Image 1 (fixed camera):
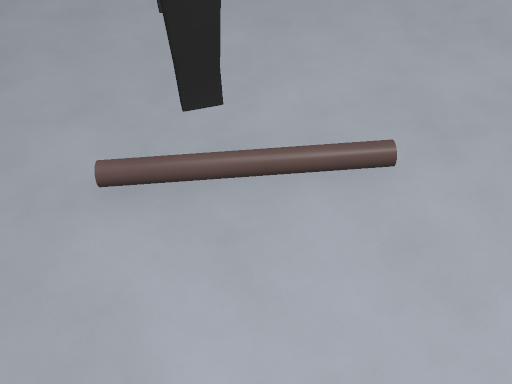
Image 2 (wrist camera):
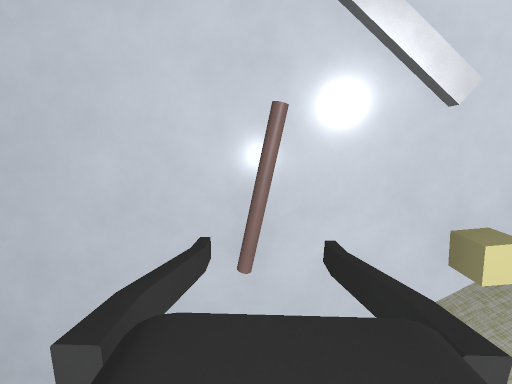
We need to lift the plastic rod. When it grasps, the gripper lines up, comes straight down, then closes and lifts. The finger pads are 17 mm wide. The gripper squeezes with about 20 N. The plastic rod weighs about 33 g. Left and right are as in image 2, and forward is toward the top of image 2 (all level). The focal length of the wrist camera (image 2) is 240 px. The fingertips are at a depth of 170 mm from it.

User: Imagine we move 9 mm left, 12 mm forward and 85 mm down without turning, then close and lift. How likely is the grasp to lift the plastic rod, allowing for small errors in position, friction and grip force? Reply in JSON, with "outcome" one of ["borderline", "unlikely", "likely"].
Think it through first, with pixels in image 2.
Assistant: Open fingertips: (217, 203) and (293, 205)
Their height above the table: 6 mm
Way in: clear.
The fingers overlap it by 10 mm from their tips.
Width at the pads: 18 mm
Once gripped, the pads press on it head-on.
Weight: about 33 g
Center of mass: (261, 192), 14 mm horizontally from the middle of where it's gripped
The pads can hold that.
Answer: {"outcome": "likely"}

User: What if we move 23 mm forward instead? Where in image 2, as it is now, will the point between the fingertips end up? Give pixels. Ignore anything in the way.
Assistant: (267, 218)

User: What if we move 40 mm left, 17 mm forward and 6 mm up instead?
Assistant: (208, 230)

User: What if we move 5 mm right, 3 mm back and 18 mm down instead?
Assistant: (272, 243)

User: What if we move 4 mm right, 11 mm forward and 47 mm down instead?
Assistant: (269, 215)

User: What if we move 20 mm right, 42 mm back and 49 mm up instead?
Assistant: (307, 362)

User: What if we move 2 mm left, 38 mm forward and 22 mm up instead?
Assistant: (266, 206)

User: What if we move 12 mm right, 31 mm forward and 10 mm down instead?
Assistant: (284, 203)

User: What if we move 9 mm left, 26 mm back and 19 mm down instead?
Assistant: (255, 270)
